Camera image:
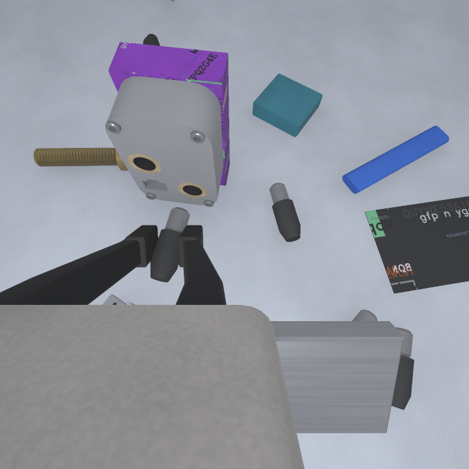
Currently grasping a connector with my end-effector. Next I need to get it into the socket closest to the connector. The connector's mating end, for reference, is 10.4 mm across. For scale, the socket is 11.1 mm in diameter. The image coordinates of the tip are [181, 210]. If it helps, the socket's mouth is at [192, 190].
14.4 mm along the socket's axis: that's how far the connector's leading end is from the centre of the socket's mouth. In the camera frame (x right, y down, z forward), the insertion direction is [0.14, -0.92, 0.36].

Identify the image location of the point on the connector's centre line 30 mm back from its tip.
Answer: [164, 263]

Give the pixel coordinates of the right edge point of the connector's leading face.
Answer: [187, 212]

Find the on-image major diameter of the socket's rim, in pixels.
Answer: 20 px

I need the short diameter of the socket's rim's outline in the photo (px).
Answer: 9 px

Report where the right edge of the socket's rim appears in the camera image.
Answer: [202, 192]

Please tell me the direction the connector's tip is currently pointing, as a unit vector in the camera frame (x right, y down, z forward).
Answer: [0.21, -0.91, 0.35]

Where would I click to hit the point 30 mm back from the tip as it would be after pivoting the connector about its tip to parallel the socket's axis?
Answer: [169, 264]

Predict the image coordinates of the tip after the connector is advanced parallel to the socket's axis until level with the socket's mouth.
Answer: [186, 187]

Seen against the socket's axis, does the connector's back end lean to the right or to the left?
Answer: left
